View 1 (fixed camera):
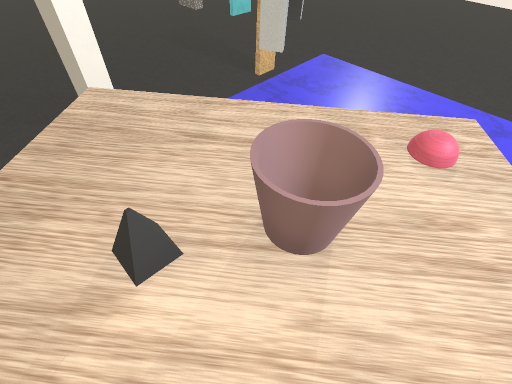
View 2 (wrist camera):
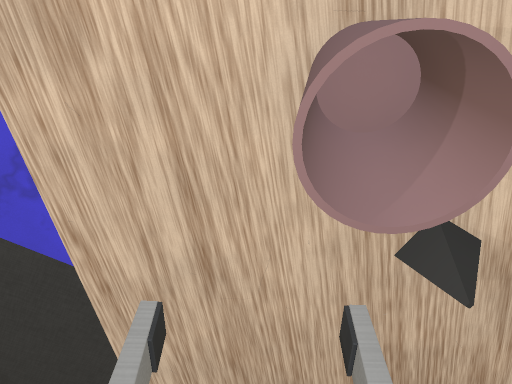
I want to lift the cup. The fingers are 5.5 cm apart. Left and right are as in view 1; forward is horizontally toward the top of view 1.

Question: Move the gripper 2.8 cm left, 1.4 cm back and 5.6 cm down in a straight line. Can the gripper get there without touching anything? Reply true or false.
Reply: true
